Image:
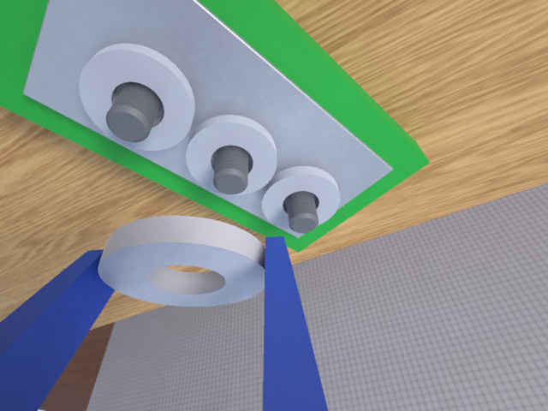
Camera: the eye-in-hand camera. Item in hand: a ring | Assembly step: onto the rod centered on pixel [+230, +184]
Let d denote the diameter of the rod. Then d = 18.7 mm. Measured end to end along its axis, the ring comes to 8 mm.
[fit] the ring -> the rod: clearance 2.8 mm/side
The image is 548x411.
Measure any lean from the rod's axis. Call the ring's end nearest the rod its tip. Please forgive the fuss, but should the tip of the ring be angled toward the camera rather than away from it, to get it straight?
No
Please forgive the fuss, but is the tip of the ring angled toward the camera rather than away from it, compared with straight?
Yes
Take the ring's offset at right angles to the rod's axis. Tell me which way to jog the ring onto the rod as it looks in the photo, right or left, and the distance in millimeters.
Right, 12 millimeters
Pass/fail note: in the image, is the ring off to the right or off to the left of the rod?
Off to the left
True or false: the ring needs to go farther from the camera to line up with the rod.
True
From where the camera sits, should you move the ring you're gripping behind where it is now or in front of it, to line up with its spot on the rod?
Behind
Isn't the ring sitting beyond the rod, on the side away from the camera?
No
